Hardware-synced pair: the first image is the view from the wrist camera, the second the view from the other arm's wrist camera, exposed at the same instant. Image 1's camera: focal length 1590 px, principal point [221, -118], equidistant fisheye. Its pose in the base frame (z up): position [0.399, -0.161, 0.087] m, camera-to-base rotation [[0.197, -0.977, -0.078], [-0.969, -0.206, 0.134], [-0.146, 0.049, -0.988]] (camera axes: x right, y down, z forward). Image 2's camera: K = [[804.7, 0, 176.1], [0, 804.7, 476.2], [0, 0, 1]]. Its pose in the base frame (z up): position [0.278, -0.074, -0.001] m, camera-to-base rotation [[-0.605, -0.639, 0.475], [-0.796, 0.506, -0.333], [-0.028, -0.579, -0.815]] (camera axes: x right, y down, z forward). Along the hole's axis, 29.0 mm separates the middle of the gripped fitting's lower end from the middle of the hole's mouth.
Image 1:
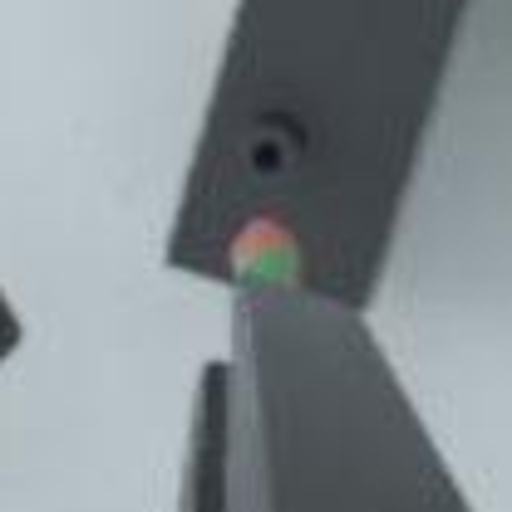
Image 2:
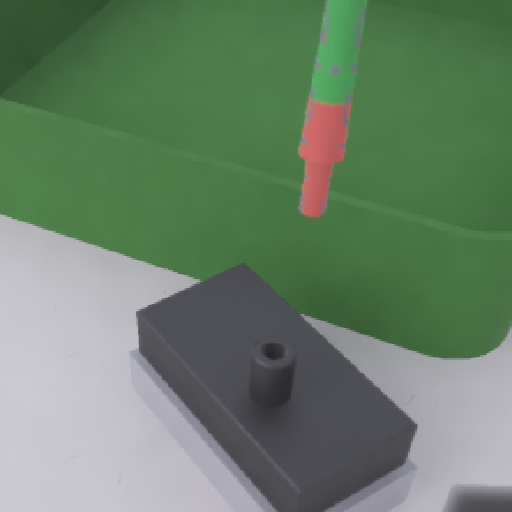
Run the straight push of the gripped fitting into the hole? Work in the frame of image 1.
No. Tilt the gripped fitting's tail end 8° to the left and 3° toward the bottom of the picture, pivoting on its tip. Shift the gripped fitting 3 mm to the left and 2 mm toward the top of the picture. Then guide it straight in.
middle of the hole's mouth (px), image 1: [266, 158]
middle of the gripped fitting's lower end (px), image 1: [263, 237]
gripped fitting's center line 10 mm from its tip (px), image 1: [265, 259]
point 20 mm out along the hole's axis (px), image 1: [245, 197]
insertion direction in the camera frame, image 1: [0.15, -0.05, 0.99]
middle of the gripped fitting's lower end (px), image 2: [312, 210]
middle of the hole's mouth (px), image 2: [274, 350]
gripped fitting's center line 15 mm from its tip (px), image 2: [328, 109]
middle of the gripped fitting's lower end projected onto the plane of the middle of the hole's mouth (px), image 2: [294, 346]
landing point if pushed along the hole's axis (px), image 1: [291, 175]
